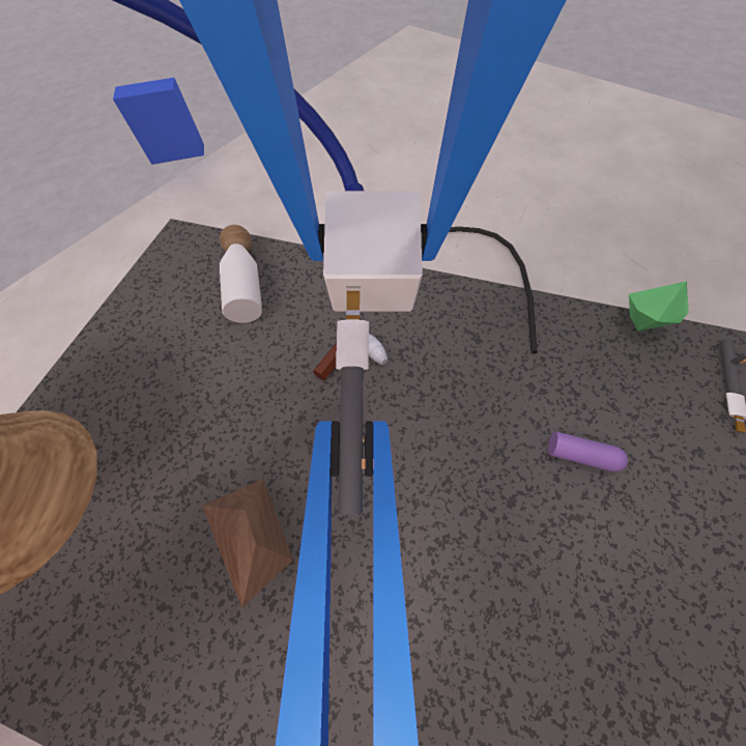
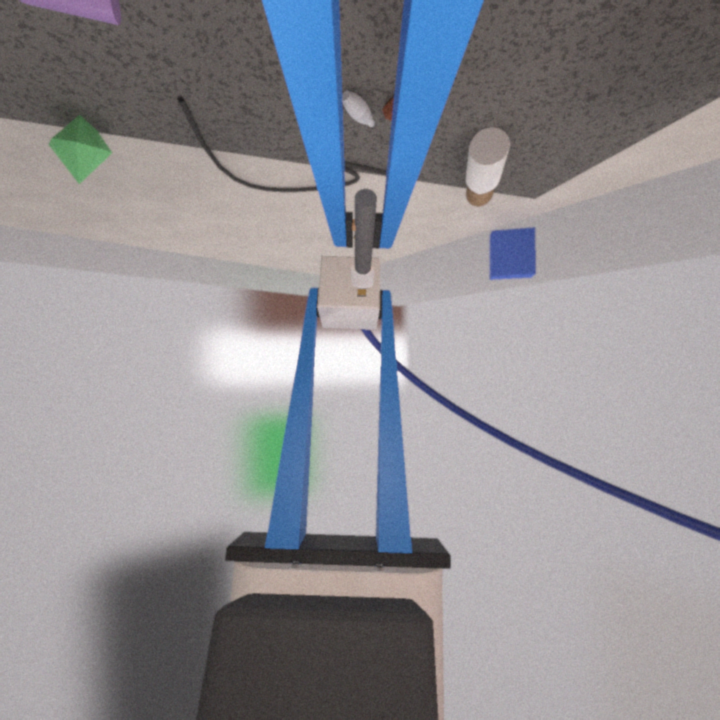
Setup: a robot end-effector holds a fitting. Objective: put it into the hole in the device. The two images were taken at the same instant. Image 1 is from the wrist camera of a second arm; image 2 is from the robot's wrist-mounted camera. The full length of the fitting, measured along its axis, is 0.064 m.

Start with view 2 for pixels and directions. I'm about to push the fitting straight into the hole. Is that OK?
Yes. It's lined up and straight, so push it straight in.
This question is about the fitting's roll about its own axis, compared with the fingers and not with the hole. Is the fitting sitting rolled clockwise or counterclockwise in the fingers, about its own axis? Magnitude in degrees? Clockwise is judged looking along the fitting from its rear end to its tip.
Unclear from this view: probably between 22 degrees clockwise and 8 degrees counterclockwise. A closer look or another angle would help.
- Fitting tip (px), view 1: (353, 291)
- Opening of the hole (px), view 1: (353, 287)
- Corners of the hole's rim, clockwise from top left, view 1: (346, 286), (360, 286), (360, 288), (346, 288)
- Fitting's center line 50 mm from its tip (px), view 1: (351, 459)
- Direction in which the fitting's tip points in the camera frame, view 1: [0.00, -0.98, 0.22]
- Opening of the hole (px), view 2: (361, 295)
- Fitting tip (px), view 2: (361, 293)
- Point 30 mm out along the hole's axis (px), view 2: (363, 261)
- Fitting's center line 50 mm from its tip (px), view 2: (364, 227)
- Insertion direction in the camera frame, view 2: [-0.01, 0.26, 0.97]
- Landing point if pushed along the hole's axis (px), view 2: (361, 295)
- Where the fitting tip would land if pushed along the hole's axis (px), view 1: (353, 287)
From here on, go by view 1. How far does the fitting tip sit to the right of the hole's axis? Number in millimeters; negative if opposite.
0
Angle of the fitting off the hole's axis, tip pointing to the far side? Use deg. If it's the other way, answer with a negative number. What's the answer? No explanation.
0
